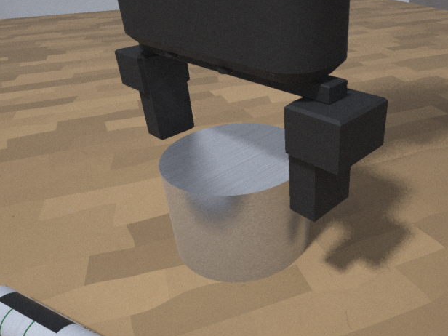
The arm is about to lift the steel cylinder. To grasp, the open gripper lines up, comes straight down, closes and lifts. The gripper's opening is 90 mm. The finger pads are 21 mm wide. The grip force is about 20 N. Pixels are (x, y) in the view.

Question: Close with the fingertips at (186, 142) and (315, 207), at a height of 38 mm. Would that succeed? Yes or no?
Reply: Yes
